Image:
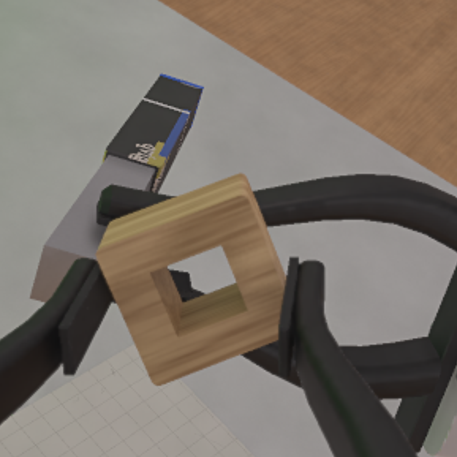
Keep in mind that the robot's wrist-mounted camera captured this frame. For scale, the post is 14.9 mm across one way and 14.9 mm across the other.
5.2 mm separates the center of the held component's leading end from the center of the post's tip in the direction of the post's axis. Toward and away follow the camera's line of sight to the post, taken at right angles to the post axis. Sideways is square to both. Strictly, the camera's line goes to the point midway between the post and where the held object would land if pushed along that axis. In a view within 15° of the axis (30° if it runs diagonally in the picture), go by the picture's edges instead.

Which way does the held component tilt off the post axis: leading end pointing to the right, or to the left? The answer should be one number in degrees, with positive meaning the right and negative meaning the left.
-3
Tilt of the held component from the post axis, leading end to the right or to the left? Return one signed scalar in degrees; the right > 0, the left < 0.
-3
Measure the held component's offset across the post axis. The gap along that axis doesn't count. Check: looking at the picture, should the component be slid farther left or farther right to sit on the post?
Farther left
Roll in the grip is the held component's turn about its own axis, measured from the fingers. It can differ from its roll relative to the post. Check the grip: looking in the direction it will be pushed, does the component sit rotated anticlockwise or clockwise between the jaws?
It sits rotated anticlockwise between the jaws.
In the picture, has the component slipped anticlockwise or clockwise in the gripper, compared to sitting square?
anticlockwise
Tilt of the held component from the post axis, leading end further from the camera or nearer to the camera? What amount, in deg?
8° further
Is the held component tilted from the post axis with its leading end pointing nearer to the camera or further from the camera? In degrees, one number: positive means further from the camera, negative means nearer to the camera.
8
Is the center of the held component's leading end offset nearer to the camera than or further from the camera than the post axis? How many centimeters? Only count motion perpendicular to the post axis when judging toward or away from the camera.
2.1 cm nearer
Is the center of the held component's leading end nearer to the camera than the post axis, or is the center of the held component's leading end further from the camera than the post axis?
nearer
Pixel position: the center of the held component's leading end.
(202, 261)
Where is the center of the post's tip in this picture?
(67, 280)
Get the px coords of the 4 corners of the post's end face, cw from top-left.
(43, 244), (105, 262), (89, 315), (29, 298)
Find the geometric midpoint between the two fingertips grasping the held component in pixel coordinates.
(201, 277)
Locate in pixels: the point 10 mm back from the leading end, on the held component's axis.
(201, 275)
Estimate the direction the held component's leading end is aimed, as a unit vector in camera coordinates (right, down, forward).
[-0.15, -0.18, 0.97]
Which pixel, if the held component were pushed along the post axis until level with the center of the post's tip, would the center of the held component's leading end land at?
(205, 251)
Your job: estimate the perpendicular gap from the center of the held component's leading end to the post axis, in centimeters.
3.4
